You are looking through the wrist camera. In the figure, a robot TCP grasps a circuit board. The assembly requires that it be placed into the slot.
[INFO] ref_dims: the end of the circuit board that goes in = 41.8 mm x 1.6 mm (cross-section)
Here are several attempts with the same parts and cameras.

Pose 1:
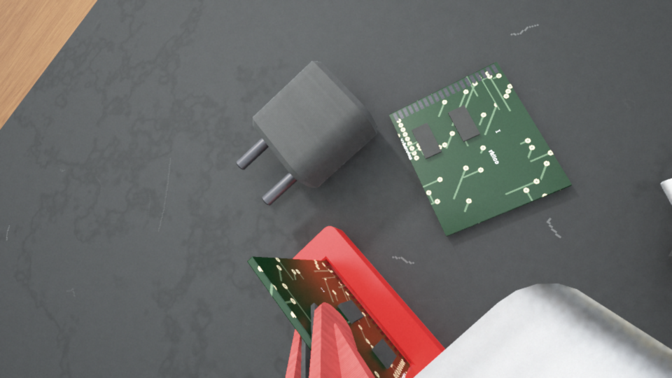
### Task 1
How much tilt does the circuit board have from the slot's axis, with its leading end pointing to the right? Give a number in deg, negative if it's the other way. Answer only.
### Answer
0
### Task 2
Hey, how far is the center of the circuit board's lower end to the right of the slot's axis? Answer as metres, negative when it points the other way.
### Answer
0.000
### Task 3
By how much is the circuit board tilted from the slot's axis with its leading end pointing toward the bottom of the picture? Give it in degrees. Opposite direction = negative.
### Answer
0
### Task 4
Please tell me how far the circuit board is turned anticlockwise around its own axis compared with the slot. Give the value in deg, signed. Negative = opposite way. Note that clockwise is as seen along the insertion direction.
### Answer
0
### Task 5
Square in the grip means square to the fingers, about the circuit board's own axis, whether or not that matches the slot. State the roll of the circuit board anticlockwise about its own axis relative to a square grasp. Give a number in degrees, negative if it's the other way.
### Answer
0

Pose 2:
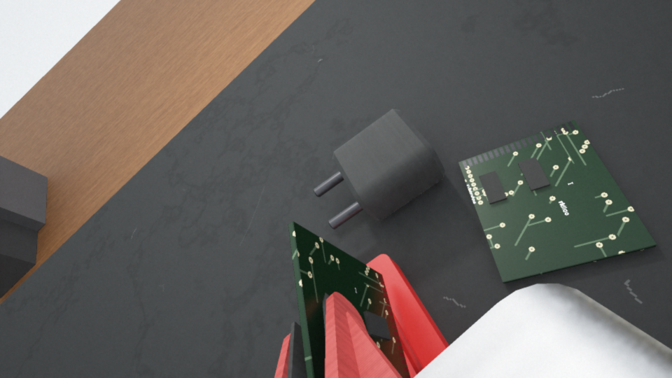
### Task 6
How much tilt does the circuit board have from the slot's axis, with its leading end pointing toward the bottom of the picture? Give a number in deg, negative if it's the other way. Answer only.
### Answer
-3
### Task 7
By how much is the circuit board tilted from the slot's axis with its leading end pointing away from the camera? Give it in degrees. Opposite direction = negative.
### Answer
-2
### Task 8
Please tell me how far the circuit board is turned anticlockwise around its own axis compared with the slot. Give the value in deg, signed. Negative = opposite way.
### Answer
-15
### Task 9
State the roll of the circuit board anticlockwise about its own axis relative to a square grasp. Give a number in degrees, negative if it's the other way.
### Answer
-22

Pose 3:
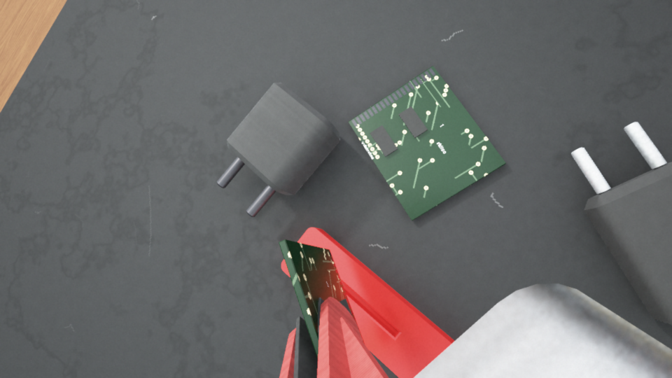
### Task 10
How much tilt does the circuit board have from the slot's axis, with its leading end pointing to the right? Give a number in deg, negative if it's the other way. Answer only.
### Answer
-3
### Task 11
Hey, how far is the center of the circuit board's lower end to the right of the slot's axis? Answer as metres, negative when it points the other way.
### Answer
0.003
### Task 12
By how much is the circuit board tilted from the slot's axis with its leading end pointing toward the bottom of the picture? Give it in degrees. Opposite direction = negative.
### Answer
3
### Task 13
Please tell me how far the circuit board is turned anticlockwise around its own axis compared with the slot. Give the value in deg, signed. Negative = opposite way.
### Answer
-29
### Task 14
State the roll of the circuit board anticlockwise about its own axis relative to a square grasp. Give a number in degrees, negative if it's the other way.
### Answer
-21

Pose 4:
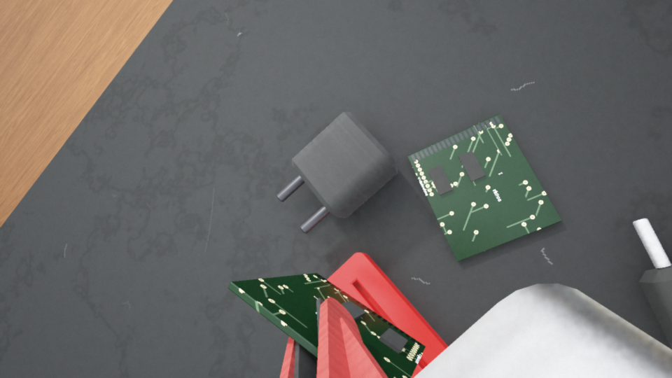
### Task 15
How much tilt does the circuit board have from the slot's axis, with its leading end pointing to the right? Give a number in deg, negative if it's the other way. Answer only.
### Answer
2
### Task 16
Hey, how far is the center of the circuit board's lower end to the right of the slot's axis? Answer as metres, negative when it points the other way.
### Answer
-0.002
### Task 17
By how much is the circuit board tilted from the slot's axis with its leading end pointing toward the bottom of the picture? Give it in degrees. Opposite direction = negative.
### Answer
-2
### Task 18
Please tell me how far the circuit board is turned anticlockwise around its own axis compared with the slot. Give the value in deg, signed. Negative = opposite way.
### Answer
18
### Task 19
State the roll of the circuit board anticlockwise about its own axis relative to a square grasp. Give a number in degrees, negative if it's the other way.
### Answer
18

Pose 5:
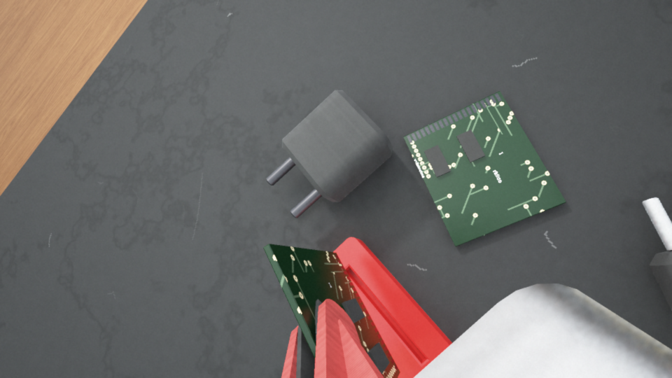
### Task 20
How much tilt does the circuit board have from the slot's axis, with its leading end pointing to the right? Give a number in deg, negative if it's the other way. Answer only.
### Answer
0
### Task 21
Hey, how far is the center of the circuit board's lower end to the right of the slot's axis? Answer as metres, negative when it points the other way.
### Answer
-0.002
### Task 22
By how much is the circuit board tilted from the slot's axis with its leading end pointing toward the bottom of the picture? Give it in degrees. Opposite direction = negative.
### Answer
0
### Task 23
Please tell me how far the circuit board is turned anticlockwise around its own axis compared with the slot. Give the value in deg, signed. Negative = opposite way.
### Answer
-12
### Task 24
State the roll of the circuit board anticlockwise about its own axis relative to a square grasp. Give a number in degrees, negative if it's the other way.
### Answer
-12

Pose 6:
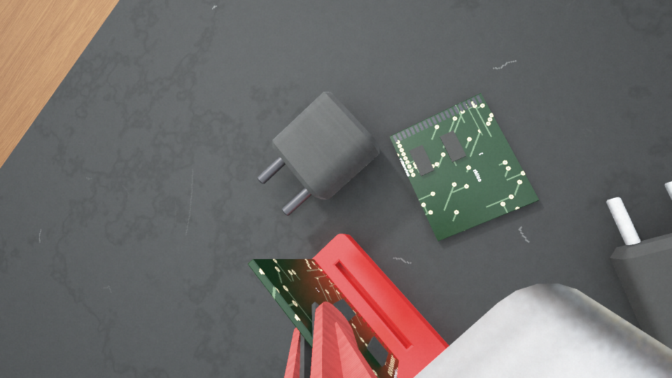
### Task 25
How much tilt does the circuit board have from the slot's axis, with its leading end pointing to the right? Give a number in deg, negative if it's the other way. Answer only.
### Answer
-3
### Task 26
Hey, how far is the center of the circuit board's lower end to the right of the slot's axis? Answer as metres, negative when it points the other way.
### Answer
-0.001
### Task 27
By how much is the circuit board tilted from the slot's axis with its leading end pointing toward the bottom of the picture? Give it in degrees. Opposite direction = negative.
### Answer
3
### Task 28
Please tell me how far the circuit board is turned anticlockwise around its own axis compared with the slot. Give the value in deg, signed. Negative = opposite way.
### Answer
0
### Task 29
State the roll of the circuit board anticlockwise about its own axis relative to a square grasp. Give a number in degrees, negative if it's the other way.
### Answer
0

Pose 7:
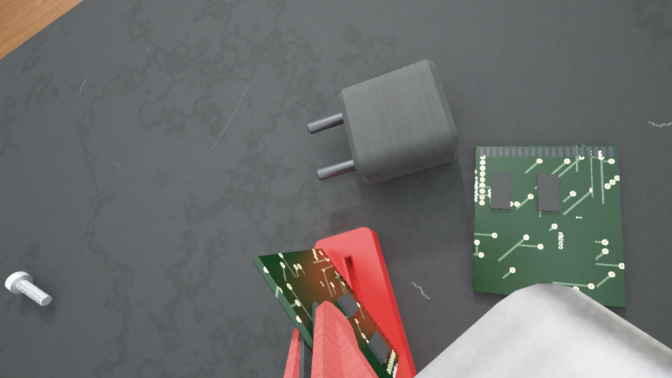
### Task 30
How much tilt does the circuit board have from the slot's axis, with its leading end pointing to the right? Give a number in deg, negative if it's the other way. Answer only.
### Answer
-3
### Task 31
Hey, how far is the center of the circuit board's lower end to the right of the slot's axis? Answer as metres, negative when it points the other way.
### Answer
-0.001
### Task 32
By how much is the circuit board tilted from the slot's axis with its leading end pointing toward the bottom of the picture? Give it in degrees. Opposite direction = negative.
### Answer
-5
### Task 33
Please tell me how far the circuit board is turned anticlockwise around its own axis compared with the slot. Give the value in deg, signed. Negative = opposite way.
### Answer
22
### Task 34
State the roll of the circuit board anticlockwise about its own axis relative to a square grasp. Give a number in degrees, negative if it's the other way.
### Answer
-5

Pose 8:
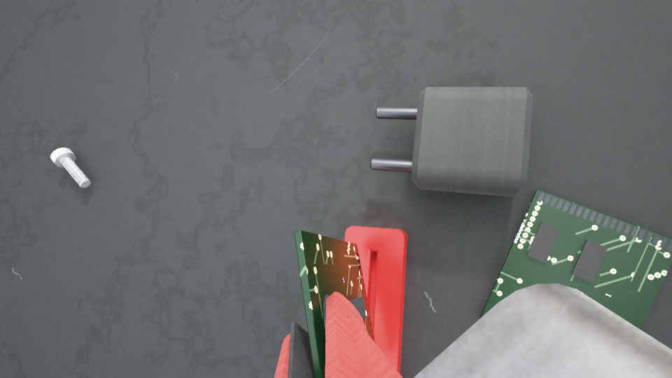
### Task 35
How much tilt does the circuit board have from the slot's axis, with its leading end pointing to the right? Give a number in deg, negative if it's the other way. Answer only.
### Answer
0
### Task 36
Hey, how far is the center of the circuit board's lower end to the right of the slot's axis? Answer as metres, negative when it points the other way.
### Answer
0.001
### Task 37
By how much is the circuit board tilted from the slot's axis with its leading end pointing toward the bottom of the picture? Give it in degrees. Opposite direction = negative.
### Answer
6
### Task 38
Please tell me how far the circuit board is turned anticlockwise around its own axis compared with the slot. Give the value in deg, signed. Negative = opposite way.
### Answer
16
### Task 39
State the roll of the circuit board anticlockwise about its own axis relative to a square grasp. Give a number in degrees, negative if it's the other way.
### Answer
-31
